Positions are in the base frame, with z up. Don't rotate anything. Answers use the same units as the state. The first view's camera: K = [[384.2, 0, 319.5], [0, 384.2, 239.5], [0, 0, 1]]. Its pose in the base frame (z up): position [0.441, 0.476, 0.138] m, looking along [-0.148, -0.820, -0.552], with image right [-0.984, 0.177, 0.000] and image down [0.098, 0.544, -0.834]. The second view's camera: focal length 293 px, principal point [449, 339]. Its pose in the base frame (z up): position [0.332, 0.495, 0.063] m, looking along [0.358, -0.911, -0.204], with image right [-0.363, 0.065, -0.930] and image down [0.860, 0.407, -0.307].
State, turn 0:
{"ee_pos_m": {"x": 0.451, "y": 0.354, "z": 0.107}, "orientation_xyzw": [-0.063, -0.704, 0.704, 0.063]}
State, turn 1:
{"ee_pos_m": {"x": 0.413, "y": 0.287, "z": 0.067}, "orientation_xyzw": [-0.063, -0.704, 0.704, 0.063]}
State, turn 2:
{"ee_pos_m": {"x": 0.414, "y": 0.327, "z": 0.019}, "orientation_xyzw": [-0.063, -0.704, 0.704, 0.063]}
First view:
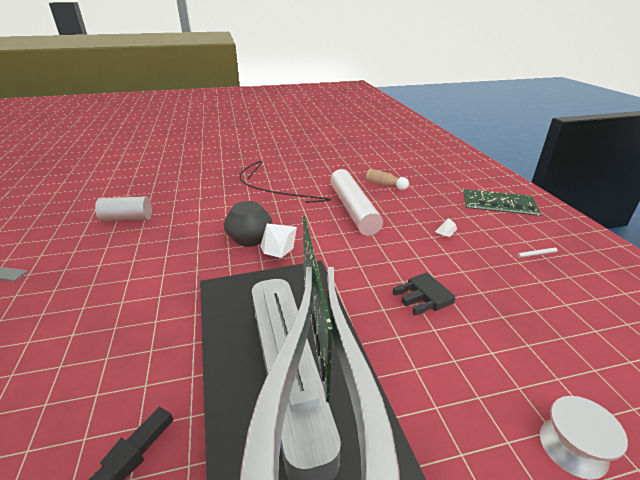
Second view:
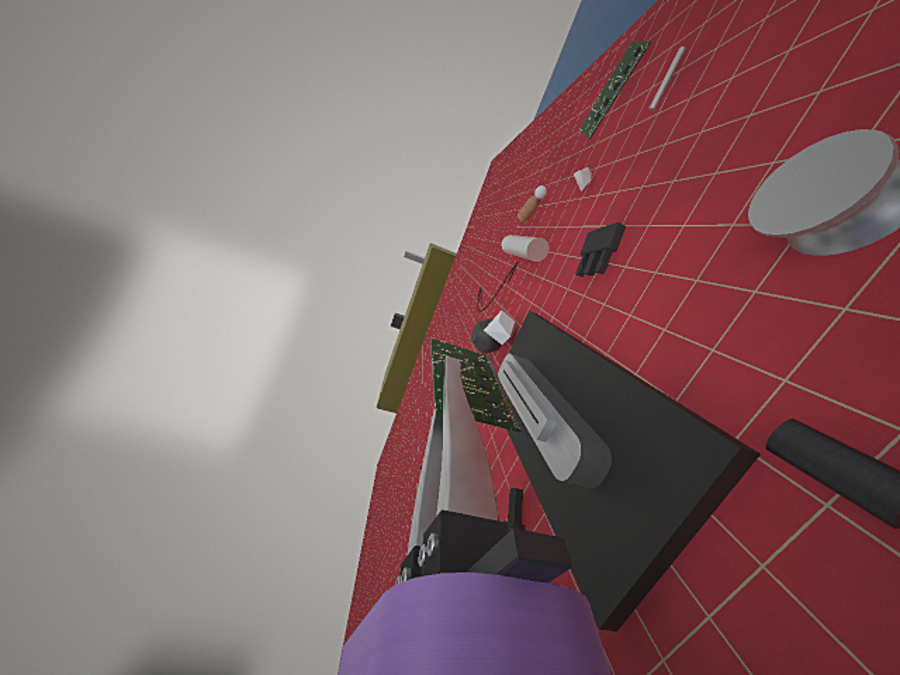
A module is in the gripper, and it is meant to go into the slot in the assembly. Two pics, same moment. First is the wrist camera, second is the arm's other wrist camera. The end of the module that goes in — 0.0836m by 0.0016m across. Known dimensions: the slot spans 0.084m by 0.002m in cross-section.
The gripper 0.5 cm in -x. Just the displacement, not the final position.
{"x": -0.005, "y": 0.000, "z": 0.000}
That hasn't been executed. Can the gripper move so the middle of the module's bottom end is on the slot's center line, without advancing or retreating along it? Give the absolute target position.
{"x": 0.428, "y": 0.301, "z": 0.019}
